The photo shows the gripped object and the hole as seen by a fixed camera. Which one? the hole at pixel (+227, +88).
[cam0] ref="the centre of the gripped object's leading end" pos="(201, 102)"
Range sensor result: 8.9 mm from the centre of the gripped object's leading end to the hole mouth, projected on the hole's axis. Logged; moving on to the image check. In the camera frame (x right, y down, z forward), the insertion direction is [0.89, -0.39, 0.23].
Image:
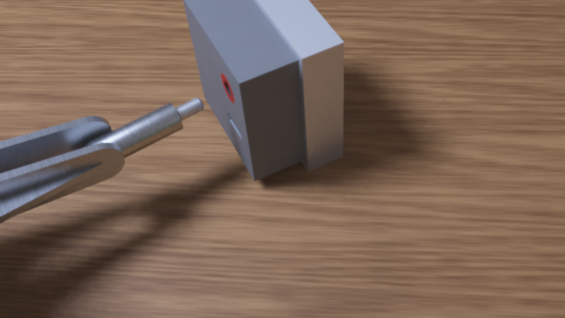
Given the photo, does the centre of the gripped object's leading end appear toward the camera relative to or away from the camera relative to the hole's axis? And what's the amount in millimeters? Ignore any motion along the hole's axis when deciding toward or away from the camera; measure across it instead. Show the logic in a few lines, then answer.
Tip at (201, 102), hole at (227, 88)
Gap along the axis ≈ 8.9 mm
Pushed straight in, it lands at (222, 94)
Its miss has a component of 7.1 px away from the camera
Scale that way ≈ 0.51 px/mm
Offset = 7.1 / 0.51 = 13.9 mm
So: away, 13.9 mm
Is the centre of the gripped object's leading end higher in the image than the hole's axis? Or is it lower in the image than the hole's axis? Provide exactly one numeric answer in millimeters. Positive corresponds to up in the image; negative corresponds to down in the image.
-1.4
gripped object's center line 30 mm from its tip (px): (130, 138)
